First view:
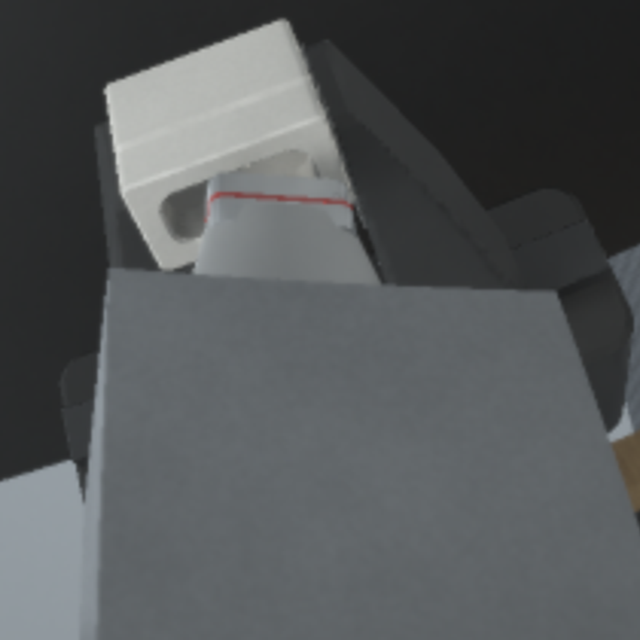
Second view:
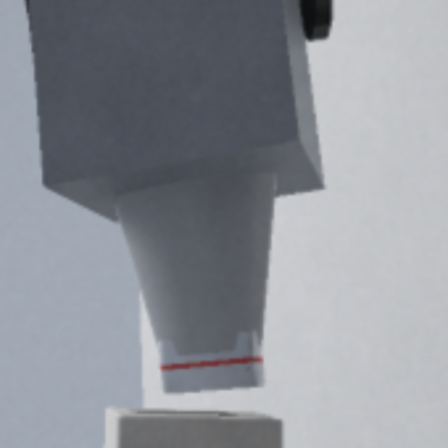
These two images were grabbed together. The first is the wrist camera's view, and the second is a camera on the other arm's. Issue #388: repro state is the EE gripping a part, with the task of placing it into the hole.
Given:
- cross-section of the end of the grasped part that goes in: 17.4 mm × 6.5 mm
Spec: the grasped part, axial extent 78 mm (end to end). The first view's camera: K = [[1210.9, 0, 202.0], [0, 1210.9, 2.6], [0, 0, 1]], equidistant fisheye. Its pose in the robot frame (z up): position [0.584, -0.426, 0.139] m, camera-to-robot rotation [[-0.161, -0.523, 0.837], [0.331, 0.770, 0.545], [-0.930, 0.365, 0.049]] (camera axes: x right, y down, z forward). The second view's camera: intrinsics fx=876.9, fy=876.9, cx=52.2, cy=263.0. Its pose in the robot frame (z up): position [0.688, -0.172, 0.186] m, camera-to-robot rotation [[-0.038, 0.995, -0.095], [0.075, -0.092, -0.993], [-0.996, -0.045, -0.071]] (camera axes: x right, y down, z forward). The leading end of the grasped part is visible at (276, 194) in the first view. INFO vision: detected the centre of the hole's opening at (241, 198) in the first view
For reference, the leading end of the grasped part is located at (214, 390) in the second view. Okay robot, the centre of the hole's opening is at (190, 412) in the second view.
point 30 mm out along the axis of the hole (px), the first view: (289, 374)
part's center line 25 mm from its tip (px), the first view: (294, 338)
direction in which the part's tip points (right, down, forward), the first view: [-0.03, -0.50, 0.87]
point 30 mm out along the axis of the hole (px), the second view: (193, 238)
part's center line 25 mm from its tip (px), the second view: (199, 249)
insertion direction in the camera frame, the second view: [-0.03, 1.00, -0.09]
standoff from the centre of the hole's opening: 3.7 mm
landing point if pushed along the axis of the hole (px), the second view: (213, 412)
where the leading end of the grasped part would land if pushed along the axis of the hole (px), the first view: (270, 175)
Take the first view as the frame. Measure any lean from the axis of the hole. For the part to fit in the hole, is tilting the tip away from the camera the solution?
No
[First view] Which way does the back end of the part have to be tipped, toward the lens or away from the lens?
Away from the lens
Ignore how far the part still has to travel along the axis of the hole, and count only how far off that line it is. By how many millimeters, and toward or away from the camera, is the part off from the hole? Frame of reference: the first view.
2.4 mm toward the camera.
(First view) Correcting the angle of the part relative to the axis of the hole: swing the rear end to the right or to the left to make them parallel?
right
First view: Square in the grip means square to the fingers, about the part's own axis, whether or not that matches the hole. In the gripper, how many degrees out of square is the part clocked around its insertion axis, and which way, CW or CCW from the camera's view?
17° CW
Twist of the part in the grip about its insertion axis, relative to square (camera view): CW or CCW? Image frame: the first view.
CW
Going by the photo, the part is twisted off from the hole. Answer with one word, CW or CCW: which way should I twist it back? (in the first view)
CCW
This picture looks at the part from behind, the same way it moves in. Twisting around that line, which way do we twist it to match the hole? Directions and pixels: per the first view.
Counterclockwise.
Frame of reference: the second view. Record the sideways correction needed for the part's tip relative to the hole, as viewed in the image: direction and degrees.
Left, 7°
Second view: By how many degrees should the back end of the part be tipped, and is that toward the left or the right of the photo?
7°, toward the right.
